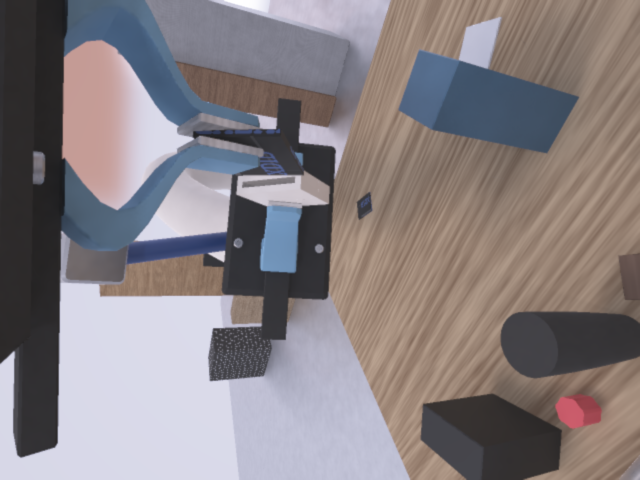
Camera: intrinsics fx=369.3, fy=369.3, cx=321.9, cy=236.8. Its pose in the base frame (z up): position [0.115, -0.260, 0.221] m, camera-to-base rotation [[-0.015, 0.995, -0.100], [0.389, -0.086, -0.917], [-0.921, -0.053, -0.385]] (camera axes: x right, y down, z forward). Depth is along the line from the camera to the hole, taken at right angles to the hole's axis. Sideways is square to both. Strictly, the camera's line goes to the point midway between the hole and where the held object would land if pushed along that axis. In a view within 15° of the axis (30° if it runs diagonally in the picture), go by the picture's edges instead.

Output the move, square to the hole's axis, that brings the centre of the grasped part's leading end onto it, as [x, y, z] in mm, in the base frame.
[-0.7, -6.7, 5.7]
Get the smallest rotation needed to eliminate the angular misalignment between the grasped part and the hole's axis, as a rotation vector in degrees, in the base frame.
[19, 1, 1]
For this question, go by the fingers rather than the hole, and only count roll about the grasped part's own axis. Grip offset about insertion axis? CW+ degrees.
+2°
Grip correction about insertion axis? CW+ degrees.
-2°
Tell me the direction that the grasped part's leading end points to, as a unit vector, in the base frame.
[0.05, -0.86, -0.51]
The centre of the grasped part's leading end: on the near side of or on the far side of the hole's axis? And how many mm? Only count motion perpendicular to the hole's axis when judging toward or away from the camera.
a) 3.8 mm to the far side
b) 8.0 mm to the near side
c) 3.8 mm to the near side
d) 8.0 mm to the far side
b
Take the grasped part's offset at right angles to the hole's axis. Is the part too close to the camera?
Yes.
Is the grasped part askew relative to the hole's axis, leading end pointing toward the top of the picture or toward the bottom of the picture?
Down
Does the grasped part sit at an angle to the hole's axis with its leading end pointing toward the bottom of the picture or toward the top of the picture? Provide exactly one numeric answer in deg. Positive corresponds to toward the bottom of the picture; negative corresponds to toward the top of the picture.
9
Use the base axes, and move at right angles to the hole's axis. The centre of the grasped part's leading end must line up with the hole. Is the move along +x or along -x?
-x
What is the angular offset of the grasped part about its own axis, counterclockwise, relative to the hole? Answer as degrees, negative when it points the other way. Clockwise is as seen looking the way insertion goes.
0
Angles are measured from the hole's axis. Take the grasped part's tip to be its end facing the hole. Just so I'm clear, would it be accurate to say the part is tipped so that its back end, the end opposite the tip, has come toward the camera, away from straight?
Yes
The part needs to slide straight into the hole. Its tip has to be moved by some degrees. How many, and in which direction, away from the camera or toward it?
16 degrees, toward the camera.
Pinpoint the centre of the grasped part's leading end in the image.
(269, 172)
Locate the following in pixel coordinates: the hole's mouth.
(267, 182)
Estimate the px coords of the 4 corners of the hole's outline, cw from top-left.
(242, 181), (295, 176), (294, 182), (242, 187)
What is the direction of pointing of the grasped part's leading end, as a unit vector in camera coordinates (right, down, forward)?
[0.14, 0.15, 0.98]
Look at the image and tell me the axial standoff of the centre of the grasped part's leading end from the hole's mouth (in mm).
11.2
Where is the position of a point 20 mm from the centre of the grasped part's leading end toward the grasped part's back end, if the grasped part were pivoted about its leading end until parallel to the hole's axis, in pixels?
(231, 152)
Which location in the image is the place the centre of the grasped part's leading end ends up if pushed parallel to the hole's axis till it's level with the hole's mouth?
(287, 181)
